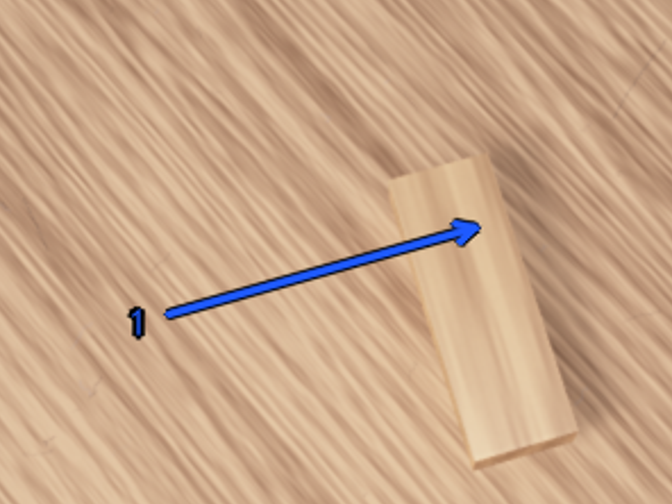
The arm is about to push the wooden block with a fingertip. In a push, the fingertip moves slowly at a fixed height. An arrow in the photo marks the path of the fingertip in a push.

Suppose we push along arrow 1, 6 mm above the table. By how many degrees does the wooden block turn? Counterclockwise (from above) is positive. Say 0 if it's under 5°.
-33
